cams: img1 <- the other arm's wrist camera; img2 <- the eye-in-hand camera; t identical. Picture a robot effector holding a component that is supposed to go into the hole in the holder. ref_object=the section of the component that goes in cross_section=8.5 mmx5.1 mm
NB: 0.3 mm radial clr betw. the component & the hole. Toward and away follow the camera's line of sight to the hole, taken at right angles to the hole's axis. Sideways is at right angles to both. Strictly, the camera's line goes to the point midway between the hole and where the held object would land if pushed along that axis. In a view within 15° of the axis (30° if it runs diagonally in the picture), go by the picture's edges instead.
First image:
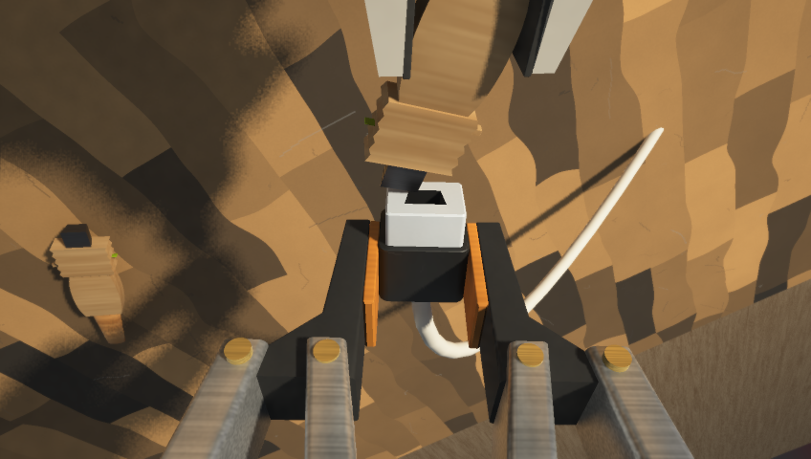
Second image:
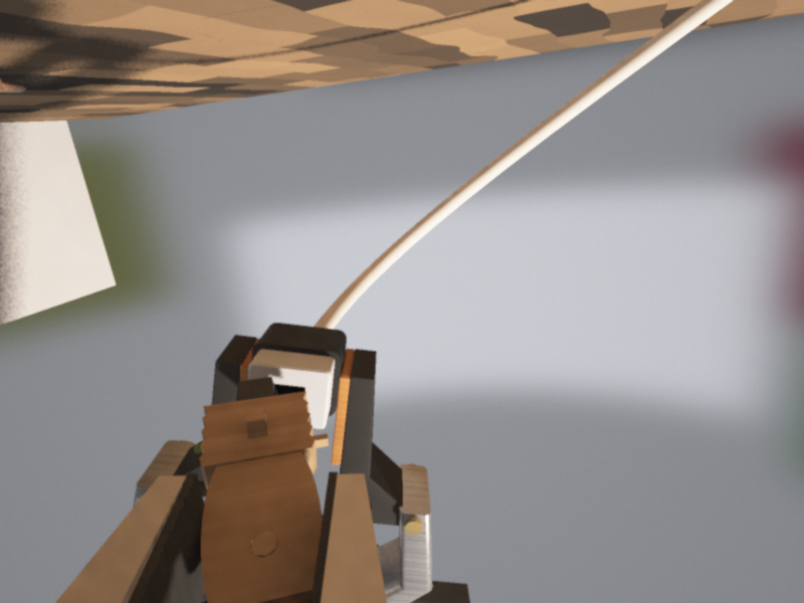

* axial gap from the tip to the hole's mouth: 2.3 mm
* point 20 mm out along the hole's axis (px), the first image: (430, 110)
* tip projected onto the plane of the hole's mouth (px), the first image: (397, 190)
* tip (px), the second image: (256, 388)

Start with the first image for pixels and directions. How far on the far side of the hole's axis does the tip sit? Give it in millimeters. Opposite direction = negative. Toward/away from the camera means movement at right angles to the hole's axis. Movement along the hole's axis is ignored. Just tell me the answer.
+2.3

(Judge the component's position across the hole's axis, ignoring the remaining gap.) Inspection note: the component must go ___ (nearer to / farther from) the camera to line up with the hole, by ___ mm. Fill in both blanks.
Nearer to, 2.3 mm

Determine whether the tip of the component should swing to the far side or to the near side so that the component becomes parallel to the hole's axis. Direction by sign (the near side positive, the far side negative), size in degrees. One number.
+13

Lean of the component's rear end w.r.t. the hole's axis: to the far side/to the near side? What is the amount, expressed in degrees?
13° to the near side

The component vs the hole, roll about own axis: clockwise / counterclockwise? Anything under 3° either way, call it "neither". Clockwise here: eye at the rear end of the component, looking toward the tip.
counterclockwise

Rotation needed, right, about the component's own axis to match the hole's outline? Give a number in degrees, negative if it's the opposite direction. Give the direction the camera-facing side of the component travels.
-7
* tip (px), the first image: (397, 181)
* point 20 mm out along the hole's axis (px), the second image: (264, 448)
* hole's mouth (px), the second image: (287, 397)
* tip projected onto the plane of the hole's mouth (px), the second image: (259, 383)
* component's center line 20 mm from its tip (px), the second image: (260, 461)
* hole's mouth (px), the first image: (425, 197)

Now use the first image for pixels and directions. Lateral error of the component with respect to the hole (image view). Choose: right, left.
Left

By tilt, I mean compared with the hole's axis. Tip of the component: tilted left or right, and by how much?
Left by 17°

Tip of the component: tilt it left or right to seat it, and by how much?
Right by 17°
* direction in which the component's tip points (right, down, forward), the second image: [-0.27, -0.49, 0.83]
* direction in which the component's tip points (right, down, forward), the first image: [-0.30, 0.61, 0.73]
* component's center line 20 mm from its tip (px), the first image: (428, 109)

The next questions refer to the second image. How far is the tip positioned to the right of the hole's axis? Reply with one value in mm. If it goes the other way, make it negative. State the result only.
-6.5
